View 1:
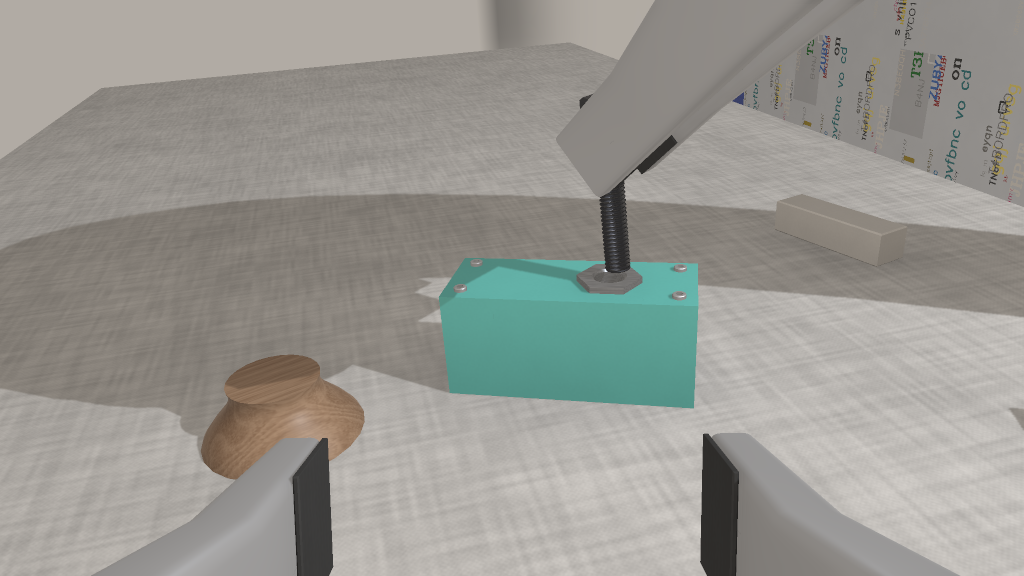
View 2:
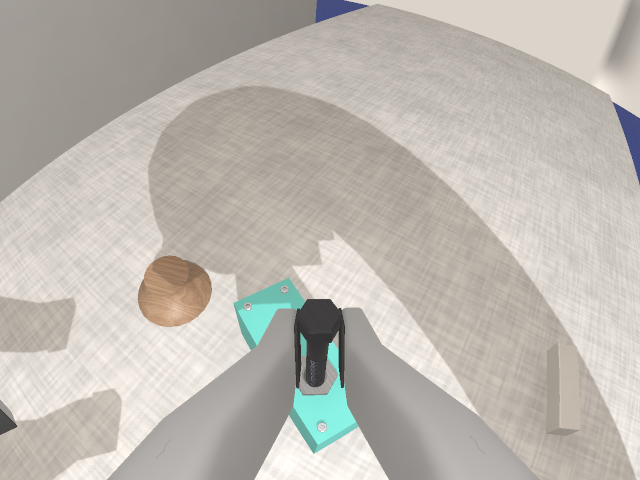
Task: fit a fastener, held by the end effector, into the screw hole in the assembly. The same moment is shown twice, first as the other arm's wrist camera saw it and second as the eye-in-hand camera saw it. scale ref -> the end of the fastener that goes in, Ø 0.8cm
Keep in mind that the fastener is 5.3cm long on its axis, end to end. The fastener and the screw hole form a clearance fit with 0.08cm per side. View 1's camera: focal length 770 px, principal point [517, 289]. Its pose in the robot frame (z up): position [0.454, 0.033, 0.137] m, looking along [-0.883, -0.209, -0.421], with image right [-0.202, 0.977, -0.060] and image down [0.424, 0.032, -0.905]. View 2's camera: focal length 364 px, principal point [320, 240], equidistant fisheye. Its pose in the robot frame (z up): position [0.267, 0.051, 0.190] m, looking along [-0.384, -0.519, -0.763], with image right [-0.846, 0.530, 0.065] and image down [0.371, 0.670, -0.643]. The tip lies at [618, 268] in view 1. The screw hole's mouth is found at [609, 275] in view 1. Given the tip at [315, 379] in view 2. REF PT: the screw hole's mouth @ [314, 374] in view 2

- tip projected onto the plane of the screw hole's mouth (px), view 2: [314, 381]
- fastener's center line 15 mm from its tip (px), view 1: [614, 222]
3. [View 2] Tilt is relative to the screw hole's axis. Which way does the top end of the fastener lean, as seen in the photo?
Left
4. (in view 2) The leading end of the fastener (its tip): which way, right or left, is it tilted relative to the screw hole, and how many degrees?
Right, 2.1°
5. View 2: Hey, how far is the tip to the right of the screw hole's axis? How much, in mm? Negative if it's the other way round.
0.6
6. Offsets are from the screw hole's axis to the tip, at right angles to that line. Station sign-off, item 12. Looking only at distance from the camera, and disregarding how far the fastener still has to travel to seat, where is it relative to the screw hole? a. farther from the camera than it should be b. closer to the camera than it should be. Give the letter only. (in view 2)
b
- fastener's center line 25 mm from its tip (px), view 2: [316, 354]
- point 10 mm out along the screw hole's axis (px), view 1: [608, 245]
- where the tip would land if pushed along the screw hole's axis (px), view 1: [618, 278]
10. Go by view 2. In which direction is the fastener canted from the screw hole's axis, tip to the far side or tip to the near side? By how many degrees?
3.4° to the near side
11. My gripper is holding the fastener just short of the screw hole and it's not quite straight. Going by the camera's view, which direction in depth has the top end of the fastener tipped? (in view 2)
Away from the camera
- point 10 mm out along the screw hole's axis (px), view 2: [315, 366]
